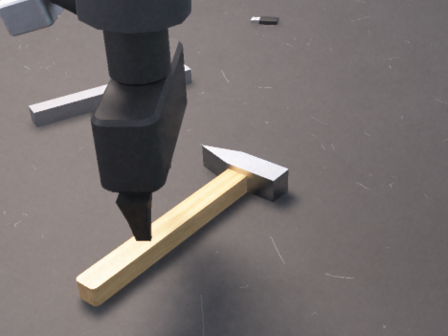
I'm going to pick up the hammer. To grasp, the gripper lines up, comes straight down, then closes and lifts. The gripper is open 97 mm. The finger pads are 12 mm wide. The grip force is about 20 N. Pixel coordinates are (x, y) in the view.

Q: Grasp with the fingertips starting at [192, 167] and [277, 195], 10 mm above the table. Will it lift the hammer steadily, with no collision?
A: Yes.
